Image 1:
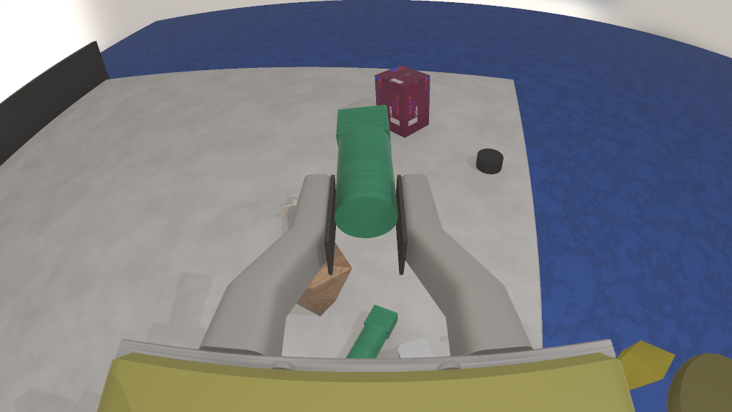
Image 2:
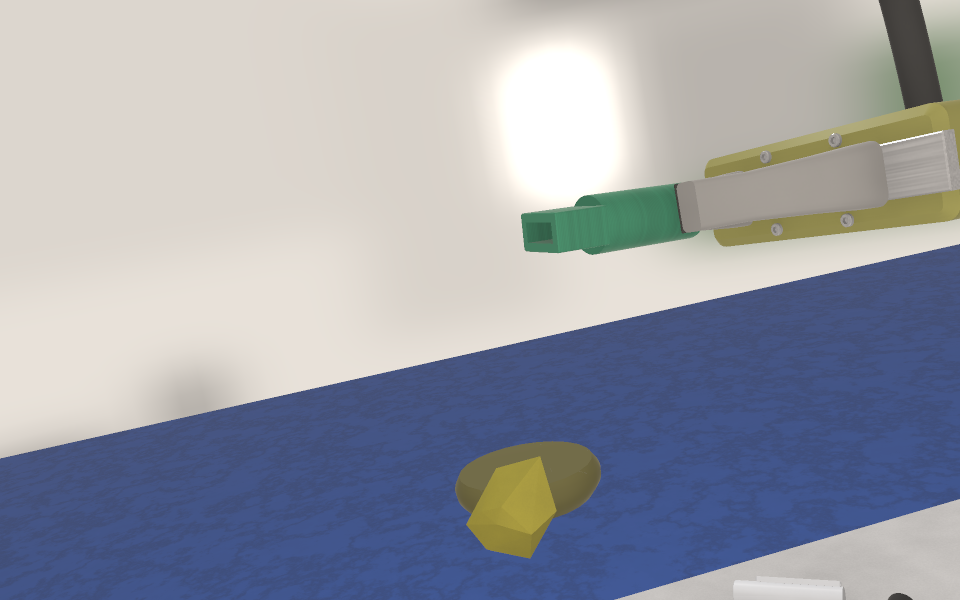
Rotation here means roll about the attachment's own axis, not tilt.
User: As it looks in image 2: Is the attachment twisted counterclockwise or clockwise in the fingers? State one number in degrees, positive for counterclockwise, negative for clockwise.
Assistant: -6

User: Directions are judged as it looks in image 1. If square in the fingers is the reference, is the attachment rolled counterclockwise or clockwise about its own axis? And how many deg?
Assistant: Counterclockwise, 6°

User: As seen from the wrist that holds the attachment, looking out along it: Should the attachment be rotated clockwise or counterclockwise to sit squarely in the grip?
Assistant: Clockwise
